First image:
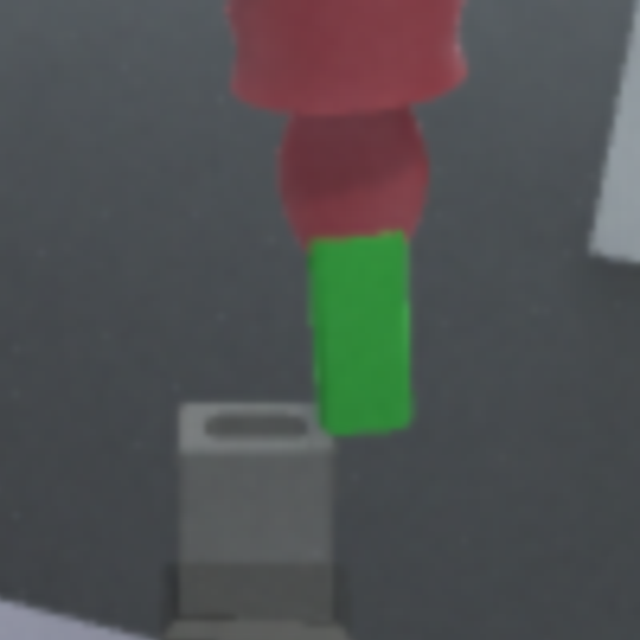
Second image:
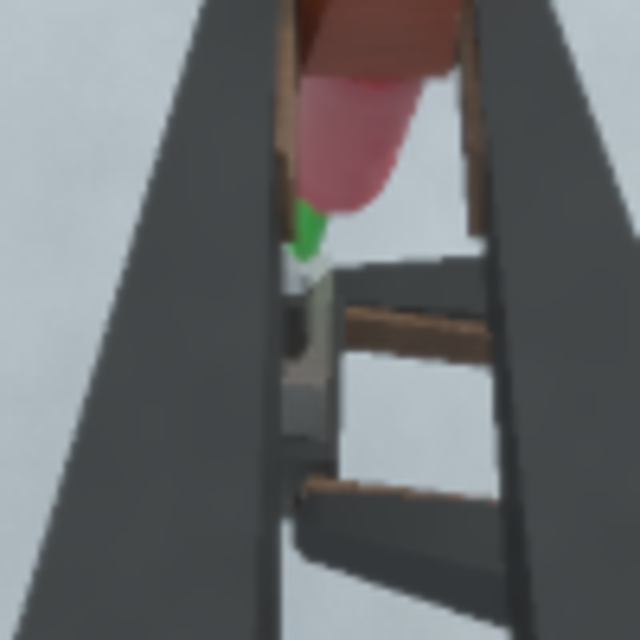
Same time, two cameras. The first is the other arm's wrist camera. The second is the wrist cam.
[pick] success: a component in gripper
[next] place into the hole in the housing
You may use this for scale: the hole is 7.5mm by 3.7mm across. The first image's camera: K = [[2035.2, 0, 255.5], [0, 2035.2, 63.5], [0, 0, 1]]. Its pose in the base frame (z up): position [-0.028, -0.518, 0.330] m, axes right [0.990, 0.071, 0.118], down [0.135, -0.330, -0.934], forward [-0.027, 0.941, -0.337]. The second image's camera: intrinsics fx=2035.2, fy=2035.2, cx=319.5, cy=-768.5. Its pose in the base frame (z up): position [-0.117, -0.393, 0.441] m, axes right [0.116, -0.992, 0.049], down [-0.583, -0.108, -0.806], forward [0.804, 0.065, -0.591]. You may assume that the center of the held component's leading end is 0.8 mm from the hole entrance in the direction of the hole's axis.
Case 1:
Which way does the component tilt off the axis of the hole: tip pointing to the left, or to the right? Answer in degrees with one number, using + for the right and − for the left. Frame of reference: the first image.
3
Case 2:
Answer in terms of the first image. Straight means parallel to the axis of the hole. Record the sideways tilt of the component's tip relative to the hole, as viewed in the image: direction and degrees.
Right, 3°
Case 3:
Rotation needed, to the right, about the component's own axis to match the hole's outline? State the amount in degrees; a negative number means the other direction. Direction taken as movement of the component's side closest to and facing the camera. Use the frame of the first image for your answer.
-4
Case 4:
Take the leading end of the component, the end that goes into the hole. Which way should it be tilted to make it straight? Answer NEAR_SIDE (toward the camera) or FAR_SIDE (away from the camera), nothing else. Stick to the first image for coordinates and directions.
NEAR_SIDE
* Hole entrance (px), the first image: (256, 426)
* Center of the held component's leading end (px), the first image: (364, 421)
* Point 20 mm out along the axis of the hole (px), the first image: (256, 165)
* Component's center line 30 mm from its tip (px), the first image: (346, 32)
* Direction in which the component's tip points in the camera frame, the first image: [0.06, 0.91, 0.40]
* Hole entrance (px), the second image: (289, 315)
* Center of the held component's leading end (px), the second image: (303, 222)
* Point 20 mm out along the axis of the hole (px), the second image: (292, 225)
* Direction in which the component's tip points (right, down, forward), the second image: [-0.10, 0.68, 0.72]
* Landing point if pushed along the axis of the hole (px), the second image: (303, 225)
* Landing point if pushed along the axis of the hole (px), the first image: (364, 431)
